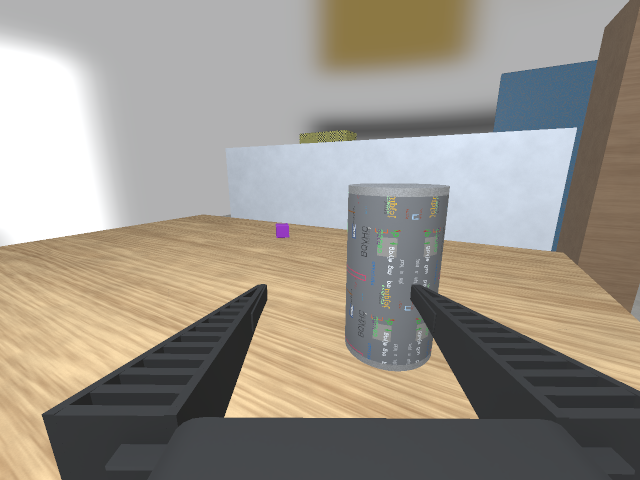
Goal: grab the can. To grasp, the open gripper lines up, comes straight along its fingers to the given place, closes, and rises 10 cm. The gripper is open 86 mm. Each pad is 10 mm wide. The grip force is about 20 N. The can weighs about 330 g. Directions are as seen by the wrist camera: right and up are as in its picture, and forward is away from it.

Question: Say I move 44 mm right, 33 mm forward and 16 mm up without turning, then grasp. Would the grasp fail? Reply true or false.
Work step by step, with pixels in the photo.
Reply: Open fingertips: (337, 260) and (456, 260)
Their height above the table: 69 mm
Way in: clear.
The fingers overlap it by 30 mm from their tips.
Width at the pads: 64 mm
Once gripped, the pads press on it about 5° from head-on.
Weight: about 330 g
Center of mass: (391, 269)
The pads can hold that.
Answer: false
